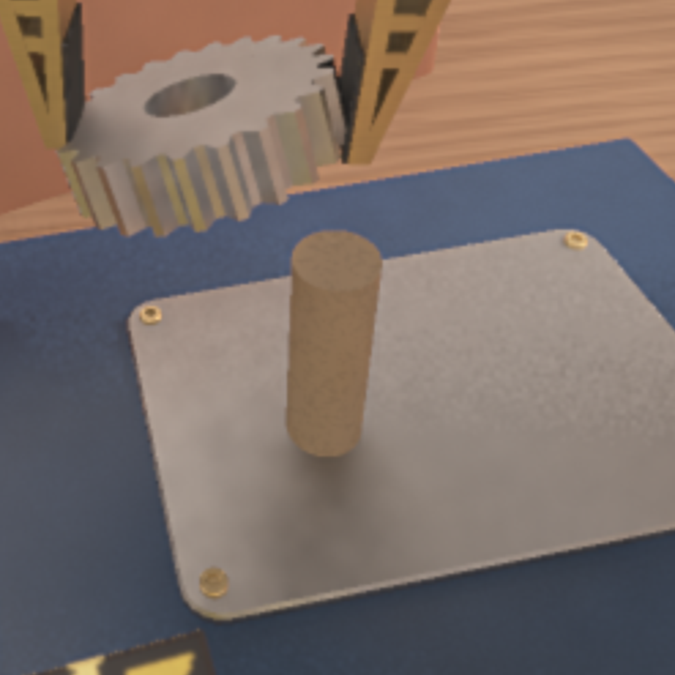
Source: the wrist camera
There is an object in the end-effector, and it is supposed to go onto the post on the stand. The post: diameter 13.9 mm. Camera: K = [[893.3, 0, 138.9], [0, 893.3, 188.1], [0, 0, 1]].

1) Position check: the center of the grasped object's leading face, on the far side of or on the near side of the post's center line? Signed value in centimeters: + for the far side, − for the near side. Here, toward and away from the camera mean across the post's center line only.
0.6

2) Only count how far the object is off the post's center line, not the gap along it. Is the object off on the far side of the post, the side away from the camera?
Yes

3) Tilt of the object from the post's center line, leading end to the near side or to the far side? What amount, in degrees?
11° to the near side

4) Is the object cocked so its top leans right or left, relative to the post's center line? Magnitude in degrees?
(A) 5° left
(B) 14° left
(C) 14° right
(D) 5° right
B

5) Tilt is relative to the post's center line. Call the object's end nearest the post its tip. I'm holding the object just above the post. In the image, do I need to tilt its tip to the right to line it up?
No

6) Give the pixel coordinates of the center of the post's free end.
(336, 259)

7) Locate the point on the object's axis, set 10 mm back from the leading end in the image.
(191, 101)

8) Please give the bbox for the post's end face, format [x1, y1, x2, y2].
[292, 230, 382, 291]

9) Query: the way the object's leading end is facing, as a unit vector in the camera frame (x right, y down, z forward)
[0.30, 0.86, 0.42]

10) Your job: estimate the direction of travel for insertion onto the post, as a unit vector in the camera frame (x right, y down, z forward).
[0.08, 0.78, 0.63]

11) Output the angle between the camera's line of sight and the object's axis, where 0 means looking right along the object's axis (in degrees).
65

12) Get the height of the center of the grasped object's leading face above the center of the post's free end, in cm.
1.5
